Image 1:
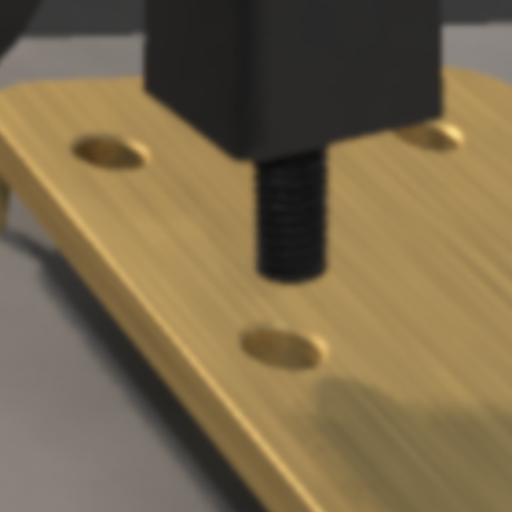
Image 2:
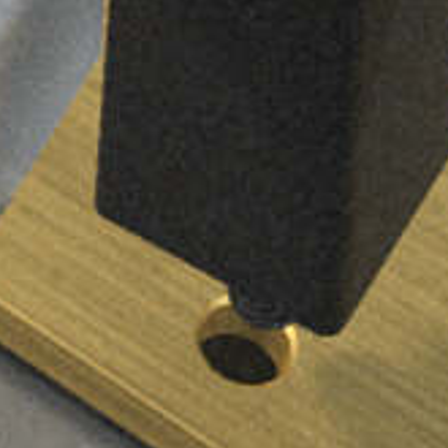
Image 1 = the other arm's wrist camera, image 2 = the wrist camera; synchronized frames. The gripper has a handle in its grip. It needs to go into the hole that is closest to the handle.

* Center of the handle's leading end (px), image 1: (291, 269)
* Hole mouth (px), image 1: (283, 345)
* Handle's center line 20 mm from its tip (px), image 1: (290, 126)
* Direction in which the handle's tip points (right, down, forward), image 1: [0.03, 0.82, 0.57]
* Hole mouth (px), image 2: (246, 339)
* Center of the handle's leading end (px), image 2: (269, 293)
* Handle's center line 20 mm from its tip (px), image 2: (276, 189)
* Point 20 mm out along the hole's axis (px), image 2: (283, 234)
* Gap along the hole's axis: 13 mm
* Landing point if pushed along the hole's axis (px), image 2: (245, 358)
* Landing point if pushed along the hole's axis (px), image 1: (273, 352)

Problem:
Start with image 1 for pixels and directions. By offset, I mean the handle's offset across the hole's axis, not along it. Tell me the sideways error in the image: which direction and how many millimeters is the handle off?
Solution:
Left, 1 mm

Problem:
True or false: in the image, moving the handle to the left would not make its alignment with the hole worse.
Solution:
False

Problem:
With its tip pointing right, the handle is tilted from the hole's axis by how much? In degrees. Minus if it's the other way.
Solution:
11

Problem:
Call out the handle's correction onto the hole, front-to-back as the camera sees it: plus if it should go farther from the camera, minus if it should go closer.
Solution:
+2 mm

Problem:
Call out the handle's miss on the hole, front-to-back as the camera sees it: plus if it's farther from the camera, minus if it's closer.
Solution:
-2 mm
